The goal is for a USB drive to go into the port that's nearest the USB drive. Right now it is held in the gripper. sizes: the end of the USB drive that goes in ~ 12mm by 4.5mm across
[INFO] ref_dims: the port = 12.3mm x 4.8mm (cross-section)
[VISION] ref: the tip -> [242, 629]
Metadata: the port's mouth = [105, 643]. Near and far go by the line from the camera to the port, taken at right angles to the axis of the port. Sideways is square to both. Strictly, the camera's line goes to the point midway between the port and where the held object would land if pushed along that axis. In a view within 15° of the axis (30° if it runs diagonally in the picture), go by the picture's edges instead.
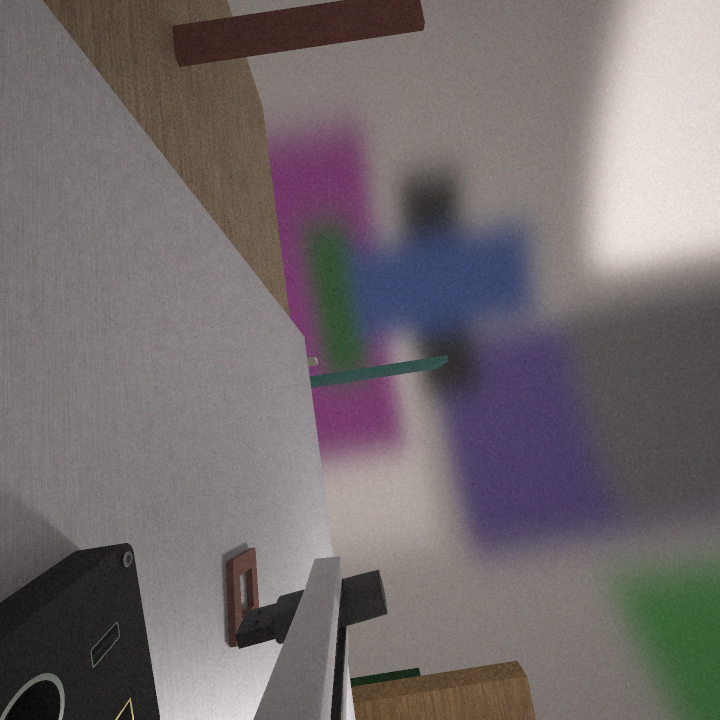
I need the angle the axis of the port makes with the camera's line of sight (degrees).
57
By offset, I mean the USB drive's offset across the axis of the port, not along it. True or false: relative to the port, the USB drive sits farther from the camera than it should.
True
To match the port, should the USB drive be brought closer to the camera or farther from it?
Closer
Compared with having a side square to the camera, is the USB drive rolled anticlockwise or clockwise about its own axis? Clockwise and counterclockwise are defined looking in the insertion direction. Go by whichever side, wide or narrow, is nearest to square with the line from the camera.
anticlockwise
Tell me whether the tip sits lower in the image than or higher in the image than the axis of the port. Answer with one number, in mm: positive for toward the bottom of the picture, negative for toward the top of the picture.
2
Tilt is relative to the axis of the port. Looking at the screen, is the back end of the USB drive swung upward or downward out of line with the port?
upward
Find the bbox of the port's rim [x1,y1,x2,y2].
[91, 622, 119, 666]
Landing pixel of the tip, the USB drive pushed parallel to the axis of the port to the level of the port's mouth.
[111, 649]
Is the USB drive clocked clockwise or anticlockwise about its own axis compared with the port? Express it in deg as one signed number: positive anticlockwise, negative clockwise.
-2
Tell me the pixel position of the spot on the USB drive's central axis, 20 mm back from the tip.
[302, 612]
